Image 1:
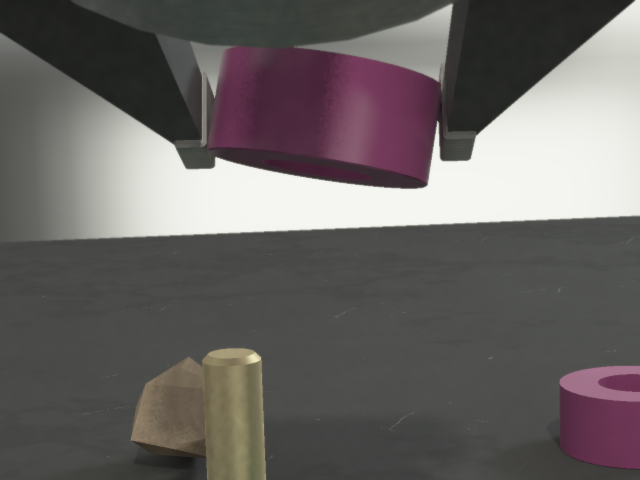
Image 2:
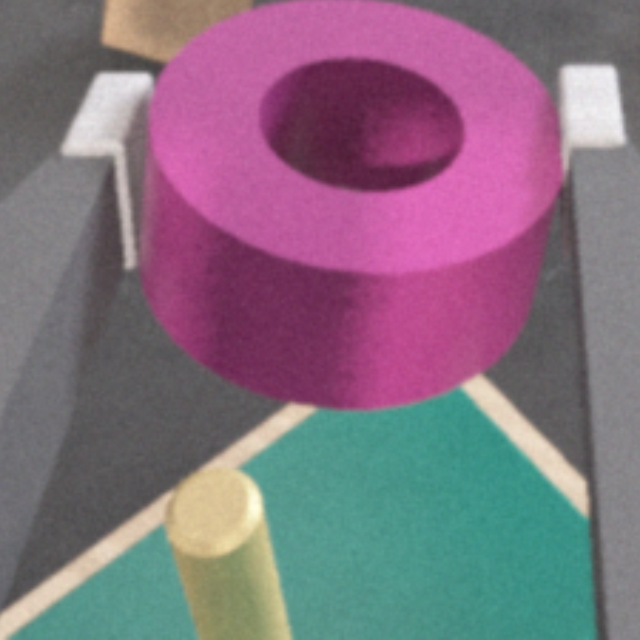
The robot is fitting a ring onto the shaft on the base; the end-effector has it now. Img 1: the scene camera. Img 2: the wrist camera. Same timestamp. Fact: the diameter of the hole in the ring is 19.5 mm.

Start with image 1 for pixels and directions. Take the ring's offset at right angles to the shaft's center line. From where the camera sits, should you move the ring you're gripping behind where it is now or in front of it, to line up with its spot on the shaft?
In front
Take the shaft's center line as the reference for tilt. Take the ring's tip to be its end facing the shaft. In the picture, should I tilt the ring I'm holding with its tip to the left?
No
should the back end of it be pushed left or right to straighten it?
left
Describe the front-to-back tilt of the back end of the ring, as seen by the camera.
Leaning away from the camera
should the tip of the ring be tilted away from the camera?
yes
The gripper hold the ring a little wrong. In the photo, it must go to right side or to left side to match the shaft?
Left side
